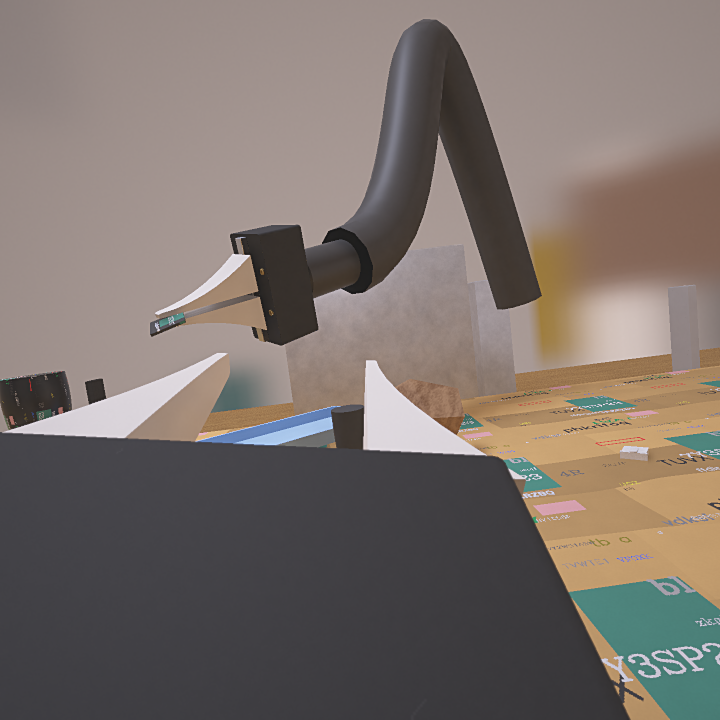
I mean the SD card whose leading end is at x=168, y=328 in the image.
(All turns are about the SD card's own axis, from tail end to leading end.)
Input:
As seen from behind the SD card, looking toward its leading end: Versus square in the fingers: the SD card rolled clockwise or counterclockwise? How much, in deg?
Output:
clockwise, 10°
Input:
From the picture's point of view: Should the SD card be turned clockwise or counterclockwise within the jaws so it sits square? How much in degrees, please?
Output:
clockwise, 10°
